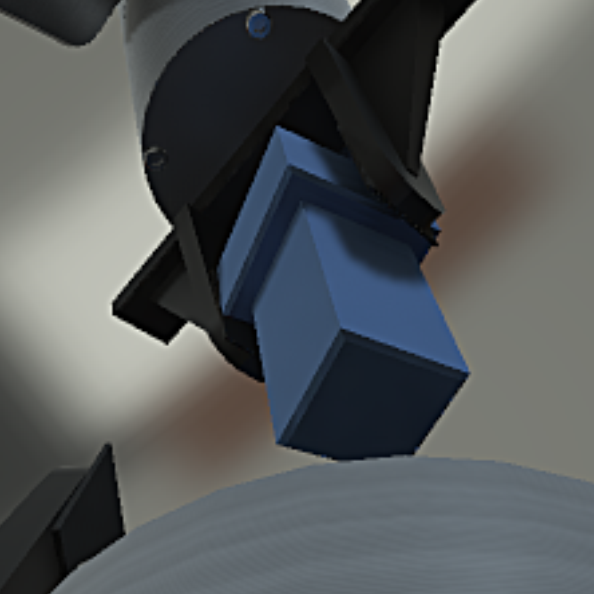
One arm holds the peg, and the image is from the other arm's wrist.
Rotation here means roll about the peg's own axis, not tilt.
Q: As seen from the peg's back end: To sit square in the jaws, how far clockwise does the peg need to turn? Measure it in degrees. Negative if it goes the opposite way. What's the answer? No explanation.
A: -17
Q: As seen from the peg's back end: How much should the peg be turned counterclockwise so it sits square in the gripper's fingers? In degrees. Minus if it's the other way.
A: 17
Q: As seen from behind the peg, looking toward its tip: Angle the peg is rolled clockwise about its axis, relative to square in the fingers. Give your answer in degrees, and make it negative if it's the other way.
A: 17
